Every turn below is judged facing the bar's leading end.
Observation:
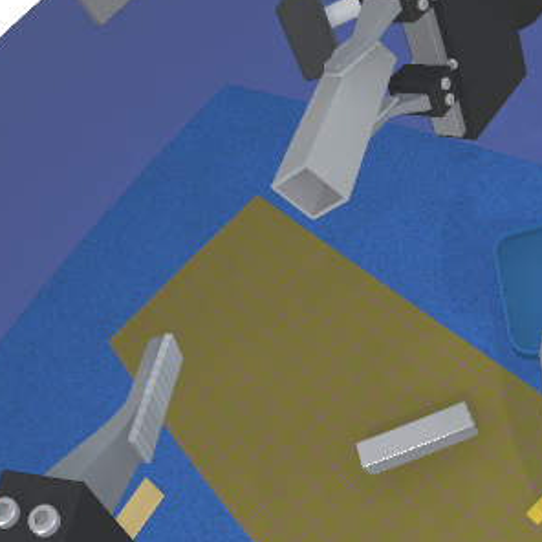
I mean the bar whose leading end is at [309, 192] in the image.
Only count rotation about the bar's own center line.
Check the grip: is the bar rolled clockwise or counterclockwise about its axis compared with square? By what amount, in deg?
Counterclockwise, 27°
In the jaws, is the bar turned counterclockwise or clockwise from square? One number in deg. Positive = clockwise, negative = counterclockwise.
-27
